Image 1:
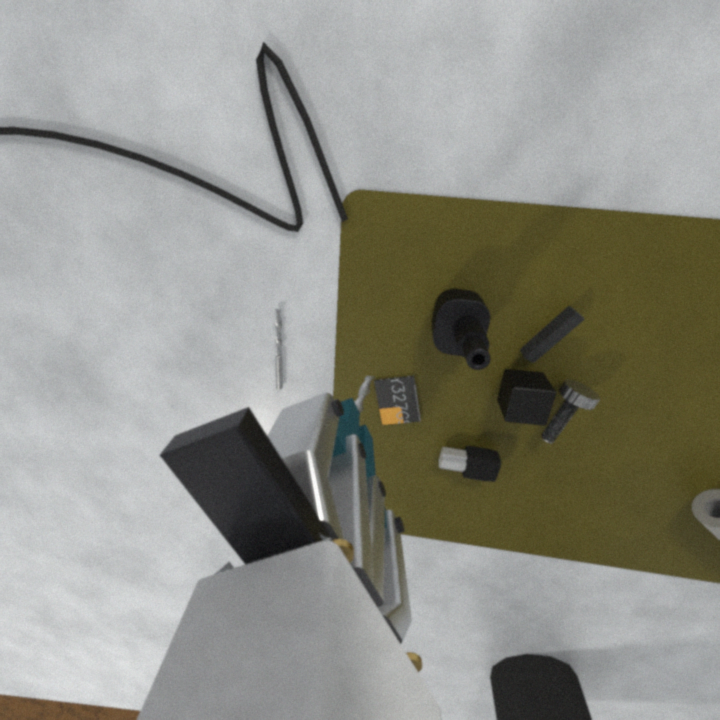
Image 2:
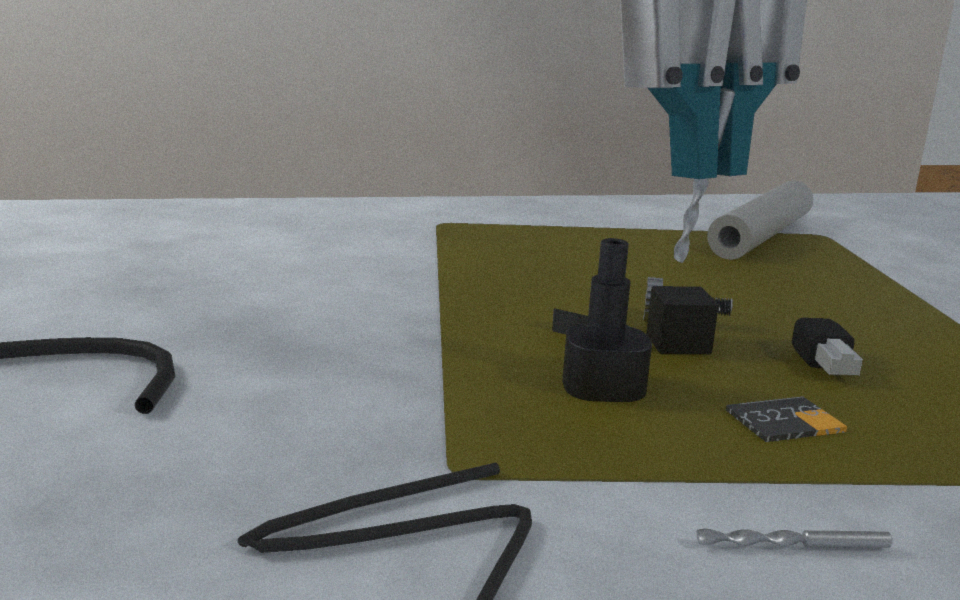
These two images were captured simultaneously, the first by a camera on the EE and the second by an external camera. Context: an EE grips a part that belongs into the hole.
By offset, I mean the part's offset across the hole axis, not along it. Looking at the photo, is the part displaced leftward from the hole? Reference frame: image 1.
Yes
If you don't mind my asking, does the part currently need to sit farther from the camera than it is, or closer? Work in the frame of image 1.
closer
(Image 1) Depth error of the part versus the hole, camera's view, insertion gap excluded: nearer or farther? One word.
farther
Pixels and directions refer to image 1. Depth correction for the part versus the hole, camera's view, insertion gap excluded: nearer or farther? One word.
nearer
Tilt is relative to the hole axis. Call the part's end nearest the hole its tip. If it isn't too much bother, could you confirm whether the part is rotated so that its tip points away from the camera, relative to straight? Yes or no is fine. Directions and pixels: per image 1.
No
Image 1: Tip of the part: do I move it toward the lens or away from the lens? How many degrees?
Away from the lens, 5.2°
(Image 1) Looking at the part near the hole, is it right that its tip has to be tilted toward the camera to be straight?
No
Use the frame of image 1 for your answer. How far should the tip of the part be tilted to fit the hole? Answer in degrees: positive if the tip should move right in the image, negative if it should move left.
-8.5°
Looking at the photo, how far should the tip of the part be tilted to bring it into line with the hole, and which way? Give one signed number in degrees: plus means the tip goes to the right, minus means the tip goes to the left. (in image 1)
-8.5°
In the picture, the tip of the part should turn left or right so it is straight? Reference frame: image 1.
left
